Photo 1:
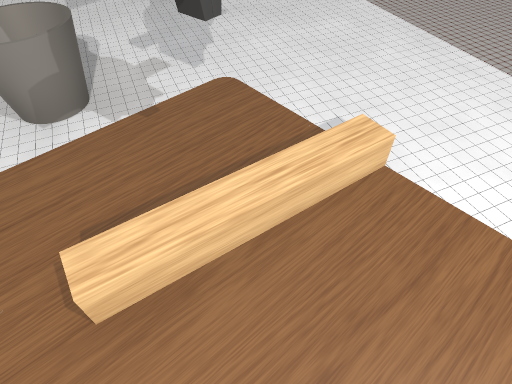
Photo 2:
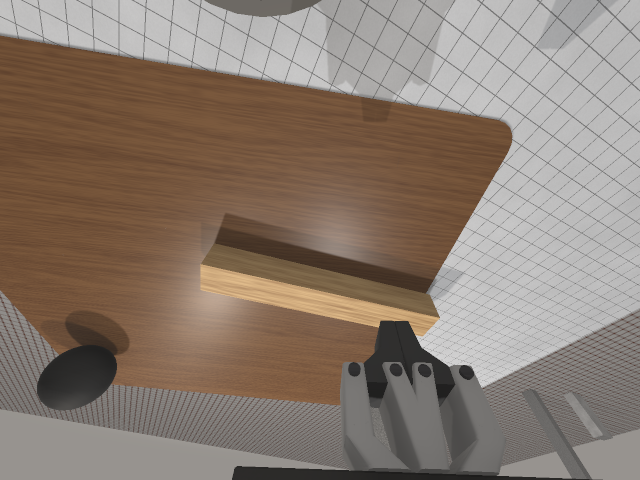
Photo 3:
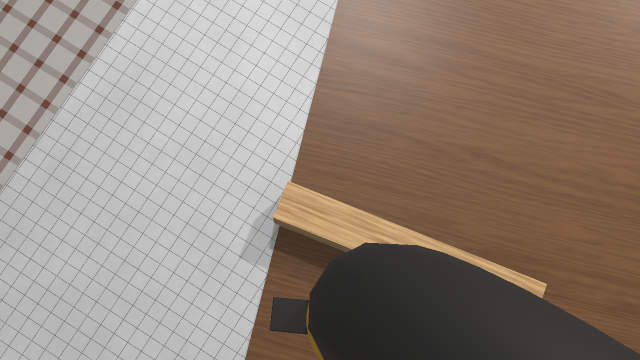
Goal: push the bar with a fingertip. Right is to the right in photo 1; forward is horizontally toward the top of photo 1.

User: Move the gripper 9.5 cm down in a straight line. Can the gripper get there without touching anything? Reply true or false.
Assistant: false
